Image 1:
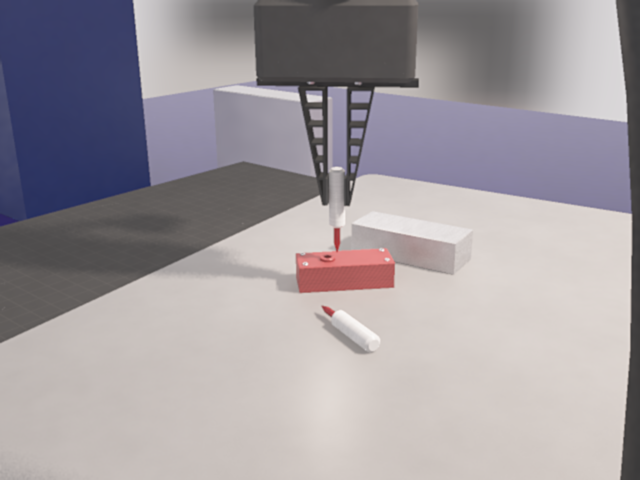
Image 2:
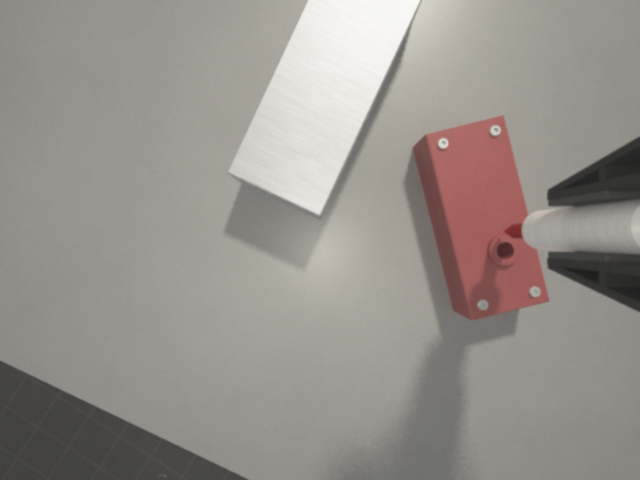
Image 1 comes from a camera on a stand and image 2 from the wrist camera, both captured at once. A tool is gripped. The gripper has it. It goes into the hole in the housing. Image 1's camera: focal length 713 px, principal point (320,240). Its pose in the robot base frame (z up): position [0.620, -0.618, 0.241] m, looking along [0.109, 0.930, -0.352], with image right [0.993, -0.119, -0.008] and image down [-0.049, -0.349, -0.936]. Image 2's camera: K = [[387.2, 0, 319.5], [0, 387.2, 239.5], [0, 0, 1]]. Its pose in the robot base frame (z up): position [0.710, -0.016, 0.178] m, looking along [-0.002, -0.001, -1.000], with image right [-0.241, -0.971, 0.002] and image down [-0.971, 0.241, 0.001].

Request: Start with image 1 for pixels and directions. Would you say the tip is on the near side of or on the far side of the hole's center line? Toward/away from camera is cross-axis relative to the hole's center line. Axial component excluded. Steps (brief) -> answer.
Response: Image 1: tip at (337,252), hole at (327,256)
Image 2: tip at (504,231), hole at (505,250)
Let g be the gap along the axis, d the offset away from image 1's camera, and s the offset to the right in image 1
s ≈ 7.7 mm
In image 1 it looks 3.4 mm out along the axis: 0.93 g + 0.37 d = 3.4
In image 2 it looks -0.7 mm out along the axis: 0.43 g - 0.89 d - 0.15 s = -0.7
Solving: g = 3.2 mm, d = 1.1 mm
Final answer: Far side

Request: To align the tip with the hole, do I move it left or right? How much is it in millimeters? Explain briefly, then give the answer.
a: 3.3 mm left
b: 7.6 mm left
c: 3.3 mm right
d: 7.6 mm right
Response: Tip at (337,252), hole at (327,256)
Gap along the axis ≈ 3.2 mm
Pushed straight in, it lands at (337,256)
Its miss has a component of 9.4 px right
Scale that way ≈ 1.23 px/mm
Offset = 9.4 / 1.23 = 7.6 mm
Final answer: b

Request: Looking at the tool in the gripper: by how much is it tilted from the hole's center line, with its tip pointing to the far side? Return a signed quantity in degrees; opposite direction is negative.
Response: 0

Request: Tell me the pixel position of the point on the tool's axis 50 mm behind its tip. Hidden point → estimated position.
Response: (336,193)

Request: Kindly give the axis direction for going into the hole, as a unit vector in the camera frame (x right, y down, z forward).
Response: [0.01, 0.94, 0.35]

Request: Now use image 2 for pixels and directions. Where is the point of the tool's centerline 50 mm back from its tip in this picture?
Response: (598,228)

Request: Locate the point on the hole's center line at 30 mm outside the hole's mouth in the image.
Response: (550,253)

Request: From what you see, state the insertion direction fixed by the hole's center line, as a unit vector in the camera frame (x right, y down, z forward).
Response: [0.00, 0.00, 1.00]

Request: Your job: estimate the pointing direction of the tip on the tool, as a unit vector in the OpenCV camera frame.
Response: [-0.01, 0.00, 1.00]

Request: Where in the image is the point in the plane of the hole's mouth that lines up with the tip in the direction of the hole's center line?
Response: (500,231)
